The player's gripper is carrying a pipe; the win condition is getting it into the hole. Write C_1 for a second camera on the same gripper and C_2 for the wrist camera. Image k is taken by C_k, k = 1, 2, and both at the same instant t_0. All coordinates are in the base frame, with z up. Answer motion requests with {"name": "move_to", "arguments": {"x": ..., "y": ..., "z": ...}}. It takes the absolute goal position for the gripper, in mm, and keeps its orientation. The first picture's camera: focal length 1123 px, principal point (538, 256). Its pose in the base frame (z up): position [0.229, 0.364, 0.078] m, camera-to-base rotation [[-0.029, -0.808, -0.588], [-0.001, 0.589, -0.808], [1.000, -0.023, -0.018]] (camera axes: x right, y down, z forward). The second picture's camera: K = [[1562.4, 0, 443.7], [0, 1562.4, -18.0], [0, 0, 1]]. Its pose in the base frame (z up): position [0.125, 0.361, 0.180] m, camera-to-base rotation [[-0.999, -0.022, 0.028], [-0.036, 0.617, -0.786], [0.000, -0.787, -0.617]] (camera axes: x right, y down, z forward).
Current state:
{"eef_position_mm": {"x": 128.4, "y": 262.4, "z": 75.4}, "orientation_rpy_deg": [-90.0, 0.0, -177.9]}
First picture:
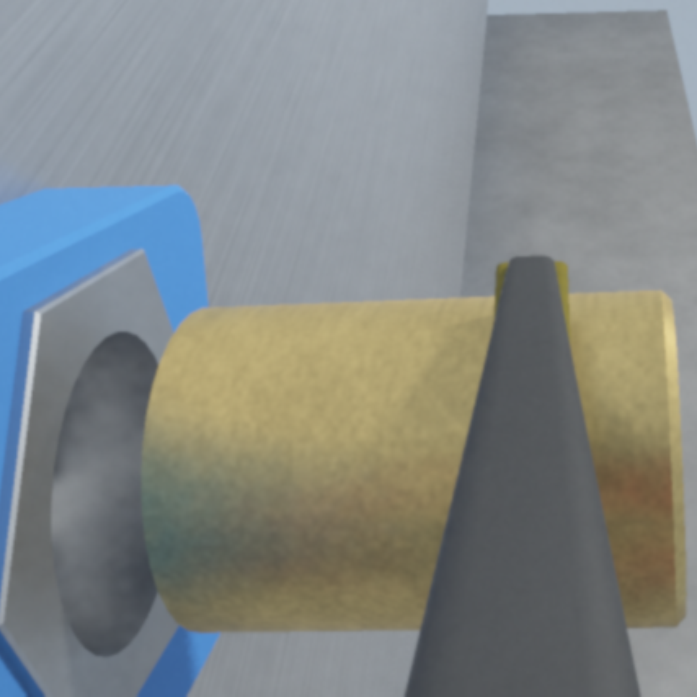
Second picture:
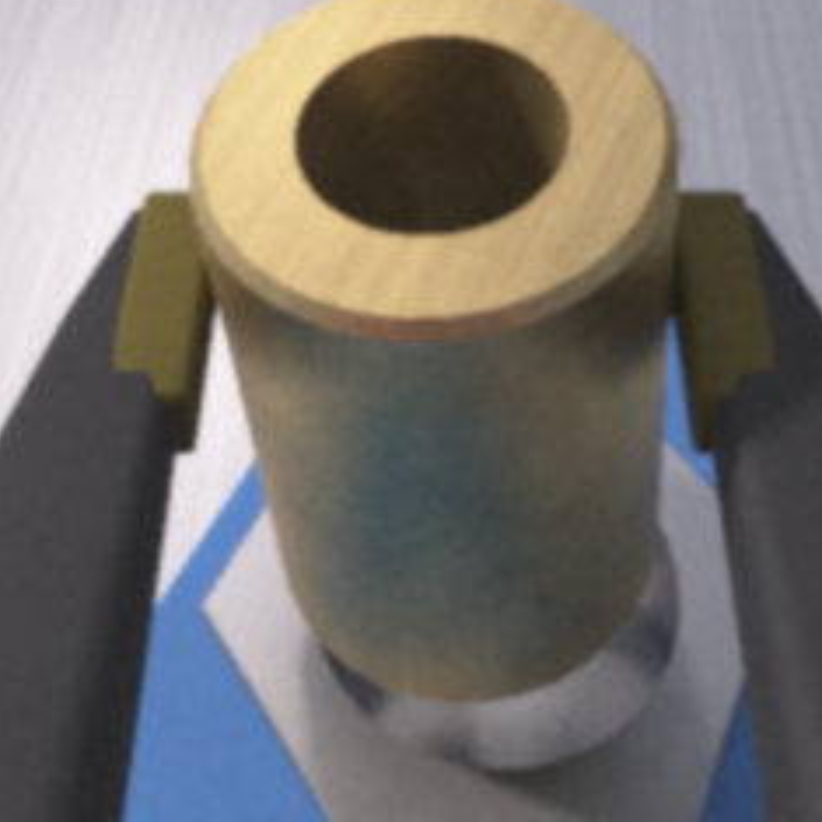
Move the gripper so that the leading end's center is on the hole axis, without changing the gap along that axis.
{"name": "move_to", "arguments": {"x": 125.2, "y": 263.1, "z": 75.4}}
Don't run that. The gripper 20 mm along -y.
{"name": "move_to", "arguments": {"x": 128.4, "y": 242.4, "z": 75.4}}
